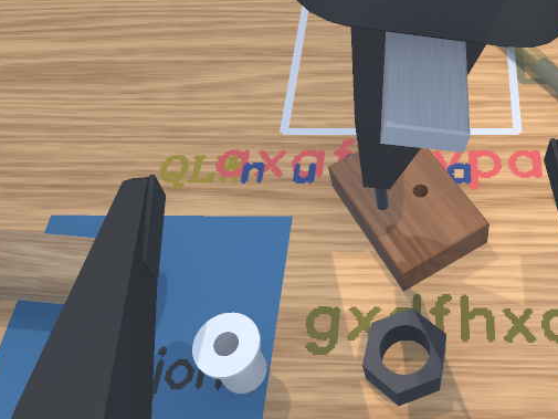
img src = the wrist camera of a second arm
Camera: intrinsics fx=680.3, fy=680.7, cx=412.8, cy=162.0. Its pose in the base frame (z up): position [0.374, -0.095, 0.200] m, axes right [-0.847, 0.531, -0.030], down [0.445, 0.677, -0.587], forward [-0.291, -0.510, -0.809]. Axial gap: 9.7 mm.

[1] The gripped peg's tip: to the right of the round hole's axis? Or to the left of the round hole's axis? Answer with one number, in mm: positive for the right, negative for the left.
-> -14.5

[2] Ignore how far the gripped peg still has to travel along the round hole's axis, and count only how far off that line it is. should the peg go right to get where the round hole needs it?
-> yes

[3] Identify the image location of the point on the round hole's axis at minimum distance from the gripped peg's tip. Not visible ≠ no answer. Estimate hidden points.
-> [419, 176]

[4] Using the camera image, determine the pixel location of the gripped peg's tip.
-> [382, 205]

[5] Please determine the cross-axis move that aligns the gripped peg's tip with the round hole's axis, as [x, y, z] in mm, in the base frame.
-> [-18.0, -3.2, 0.0]

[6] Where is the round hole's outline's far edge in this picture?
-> [419, 184]

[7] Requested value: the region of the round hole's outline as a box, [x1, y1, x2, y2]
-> [412, 184, 428, 197]

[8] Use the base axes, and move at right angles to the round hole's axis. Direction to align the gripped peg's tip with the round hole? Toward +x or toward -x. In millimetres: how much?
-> -x, 18.0 mm

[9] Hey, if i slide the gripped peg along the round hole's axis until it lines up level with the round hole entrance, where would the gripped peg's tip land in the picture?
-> [384, 218]

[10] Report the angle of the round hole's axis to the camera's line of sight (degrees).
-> 34 deg

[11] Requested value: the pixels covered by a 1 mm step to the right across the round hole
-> 2.6

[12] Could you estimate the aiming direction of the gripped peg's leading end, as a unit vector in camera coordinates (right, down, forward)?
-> [0.03, 0.59, 0.81]

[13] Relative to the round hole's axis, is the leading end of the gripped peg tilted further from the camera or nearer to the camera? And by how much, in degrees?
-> 0 deg

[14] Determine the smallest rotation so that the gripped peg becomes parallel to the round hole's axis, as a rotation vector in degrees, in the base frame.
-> [0, 0, 0]

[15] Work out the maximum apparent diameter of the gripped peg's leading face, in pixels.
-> 13 px

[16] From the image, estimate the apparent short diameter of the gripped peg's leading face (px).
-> 11 px

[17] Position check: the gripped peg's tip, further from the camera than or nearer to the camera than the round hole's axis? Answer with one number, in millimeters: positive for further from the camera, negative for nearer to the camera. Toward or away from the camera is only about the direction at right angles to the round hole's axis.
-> -11.2

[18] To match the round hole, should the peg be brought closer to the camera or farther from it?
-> Farther

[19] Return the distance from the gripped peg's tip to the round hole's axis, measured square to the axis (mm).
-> 18.3 mm
